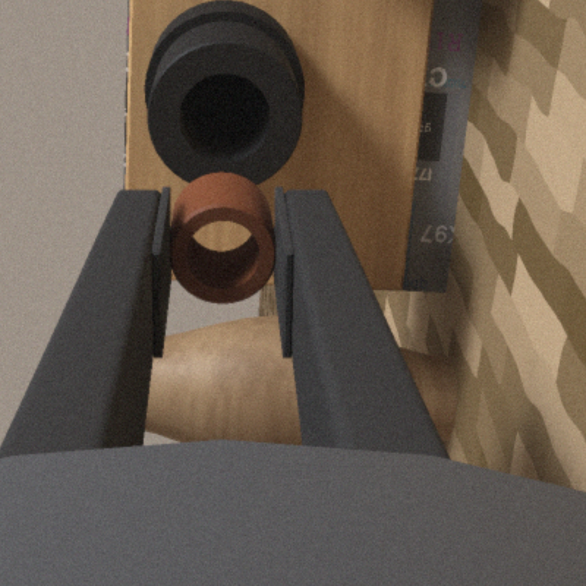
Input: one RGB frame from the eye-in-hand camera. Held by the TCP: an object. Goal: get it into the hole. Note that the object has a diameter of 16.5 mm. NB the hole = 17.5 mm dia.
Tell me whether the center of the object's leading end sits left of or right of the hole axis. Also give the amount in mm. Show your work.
Leading end at [221, 219], hole at [224, 118]
Gap along the axis ≈ 32.2 mm
Pushed straight in, it lands at [221, 163]
Its miss has a component of 3.2 px left
Scale that way ≈ 5.19 px/mm
Offset = 3.2 / 5.19 = 0.6 mm
=> left, 0.6 mm
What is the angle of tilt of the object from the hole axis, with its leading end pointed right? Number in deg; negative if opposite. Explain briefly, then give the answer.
Leading end at [221, 219]
10 mm back along its center line: [222, 241]
If it were straight, that would be at [221, 241]
The difference has a component of 1.0 px right
At about 6.34 px/mm, that's 1.0 / 6.34 = 0.2 mm
Its back end leans asin(0.2 / 10) = 1° that way, so its leading end points left
=> -1
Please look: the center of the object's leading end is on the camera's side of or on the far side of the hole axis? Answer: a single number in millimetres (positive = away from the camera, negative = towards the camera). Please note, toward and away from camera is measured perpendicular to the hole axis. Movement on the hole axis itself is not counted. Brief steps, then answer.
Leading end at [221, 219], hole at [224, 118]
Gap along the axis ≈ 32.2 mm
Pushed straight in, it lands at [221, 163]
Its miss has a component of 45.3 px away from the camera
Scale that way ≈ 5.0 px/mm
Offset = 45.3 / 5.0 = 9.1 mm
=> 9.1
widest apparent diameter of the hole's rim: 91 px
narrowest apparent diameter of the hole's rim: 88 px
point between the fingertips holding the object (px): [222, 232]
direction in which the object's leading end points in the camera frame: [-0.02, -0.31, 0.95]
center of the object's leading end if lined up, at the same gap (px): [225, 167]
